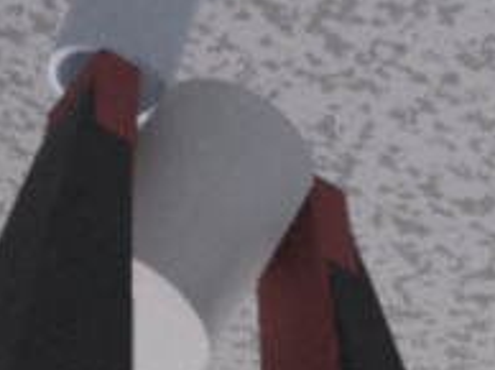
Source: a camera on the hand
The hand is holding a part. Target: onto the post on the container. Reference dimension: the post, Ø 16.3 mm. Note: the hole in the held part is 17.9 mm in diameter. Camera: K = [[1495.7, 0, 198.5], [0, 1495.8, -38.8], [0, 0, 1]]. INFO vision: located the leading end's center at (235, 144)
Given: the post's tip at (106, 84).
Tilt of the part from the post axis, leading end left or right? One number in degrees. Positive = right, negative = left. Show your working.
Leading end at (235, 144)
20 mm back along its center line: (160, 257)
If it were straight, that would be at (195, 281)
The difference has a component of 40.9 px left
At about 8.67 px/mm, that's 40.9 / 8.67 = 4.7 mm
Its back end leans asin(4.7 / 20) = 14° that way, so its leading end points right
So: 14
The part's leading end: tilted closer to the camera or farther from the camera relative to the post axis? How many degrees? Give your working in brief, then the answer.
If it were straight, the part would be seen about 56° from end-on
It's seen about 52° from end-on
Its back end leans 56 - 52 = 4° closer to the camera, so its leading end points farther from the camera
So: 4° farther
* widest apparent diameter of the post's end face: 127 px
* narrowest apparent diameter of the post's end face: 73 px
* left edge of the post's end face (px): (45, 64)
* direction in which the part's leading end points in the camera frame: [0.45, -0.57, 0.68]
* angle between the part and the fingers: 30°
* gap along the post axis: 3.8 mm
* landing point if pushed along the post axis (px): (242, 119)
